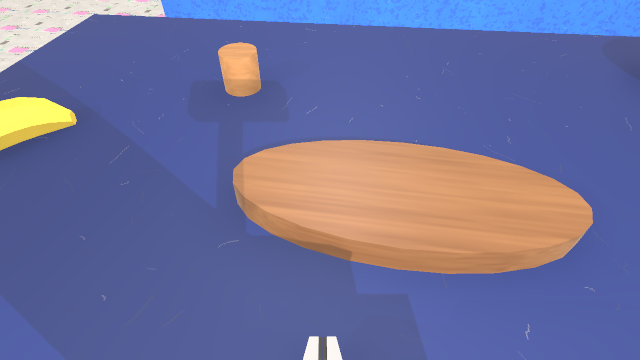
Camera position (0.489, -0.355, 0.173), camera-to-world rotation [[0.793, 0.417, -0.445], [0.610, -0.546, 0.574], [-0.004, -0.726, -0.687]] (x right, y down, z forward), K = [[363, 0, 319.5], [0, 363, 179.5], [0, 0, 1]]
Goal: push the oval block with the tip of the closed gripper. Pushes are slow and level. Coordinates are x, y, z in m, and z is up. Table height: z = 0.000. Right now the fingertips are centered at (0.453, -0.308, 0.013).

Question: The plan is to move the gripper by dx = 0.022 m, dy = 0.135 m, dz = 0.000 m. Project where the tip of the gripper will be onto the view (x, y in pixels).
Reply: (486, 197)

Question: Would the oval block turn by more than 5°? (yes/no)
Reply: yes

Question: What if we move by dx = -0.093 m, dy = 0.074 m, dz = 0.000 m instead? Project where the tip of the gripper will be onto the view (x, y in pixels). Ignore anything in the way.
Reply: (277, 173)

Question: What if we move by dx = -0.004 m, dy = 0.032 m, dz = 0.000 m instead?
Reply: (357, 298)

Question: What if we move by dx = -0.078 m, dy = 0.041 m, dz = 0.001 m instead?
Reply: (258, 214)
